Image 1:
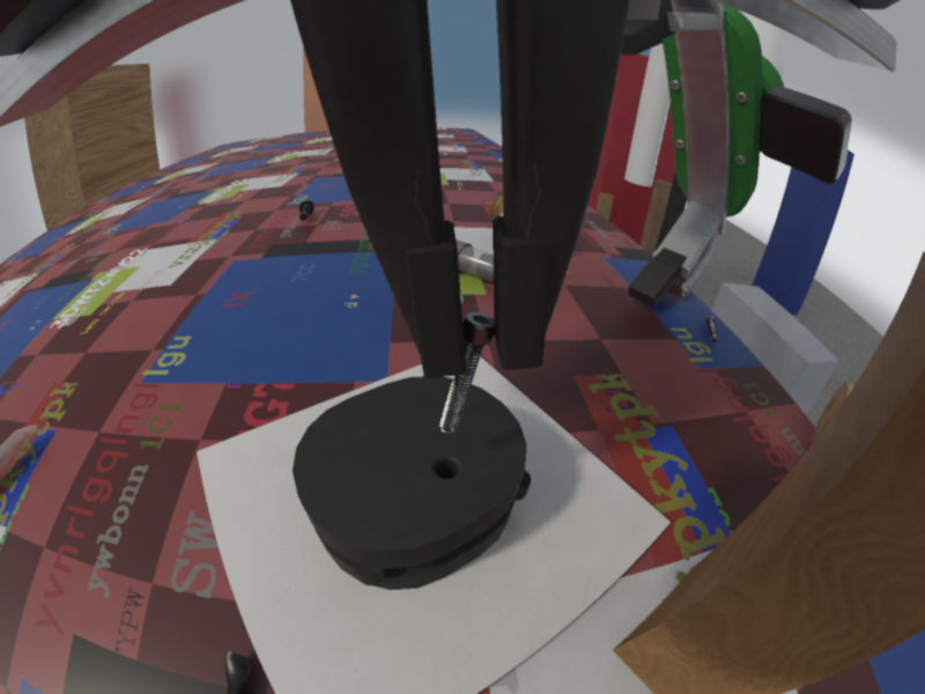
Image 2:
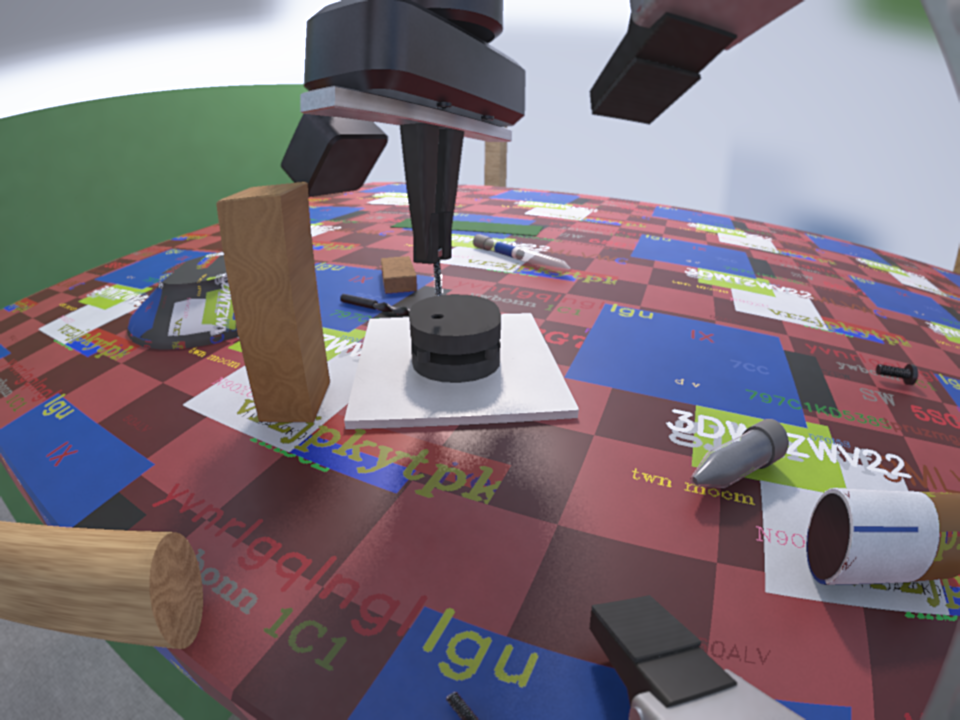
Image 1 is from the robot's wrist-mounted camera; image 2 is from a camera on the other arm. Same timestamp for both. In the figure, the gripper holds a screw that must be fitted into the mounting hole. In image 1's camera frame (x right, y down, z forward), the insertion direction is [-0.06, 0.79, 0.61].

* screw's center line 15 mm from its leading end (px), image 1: (471, 352)

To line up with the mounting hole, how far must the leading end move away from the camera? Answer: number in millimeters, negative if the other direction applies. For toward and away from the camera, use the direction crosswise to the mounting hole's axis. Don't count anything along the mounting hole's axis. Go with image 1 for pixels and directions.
-0.9

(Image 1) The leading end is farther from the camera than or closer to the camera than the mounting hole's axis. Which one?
farther

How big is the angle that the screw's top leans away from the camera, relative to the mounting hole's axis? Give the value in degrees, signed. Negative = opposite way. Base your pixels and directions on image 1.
5

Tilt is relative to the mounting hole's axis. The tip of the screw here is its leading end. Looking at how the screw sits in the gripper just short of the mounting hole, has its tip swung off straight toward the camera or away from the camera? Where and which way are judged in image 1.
Its tip has swung 5° toward the camera.

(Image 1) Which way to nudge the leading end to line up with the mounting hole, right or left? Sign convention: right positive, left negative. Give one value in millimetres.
0.1
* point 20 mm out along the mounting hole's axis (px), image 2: (436, 269)
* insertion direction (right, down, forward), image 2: [-0.01, 0.89, 0.46]
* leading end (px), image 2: (438, 294)
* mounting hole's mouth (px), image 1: (446, 467)
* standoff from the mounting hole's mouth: 9.7 mm
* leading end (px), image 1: (447, 427)
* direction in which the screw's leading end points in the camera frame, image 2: [0.01, 0.77, 0.63]
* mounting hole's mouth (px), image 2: (437, 316)

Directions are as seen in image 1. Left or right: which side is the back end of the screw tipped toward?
Right

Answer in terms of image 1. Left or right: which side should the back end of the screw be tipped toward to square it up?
Left
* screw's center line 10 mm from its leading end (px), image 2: (437, 272)
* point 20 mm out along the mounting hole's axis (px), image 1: (450, 385)
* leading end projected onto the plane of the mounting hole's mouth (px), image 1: (446, 463)
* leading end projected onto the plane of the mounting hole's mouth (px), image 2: (439, 316)
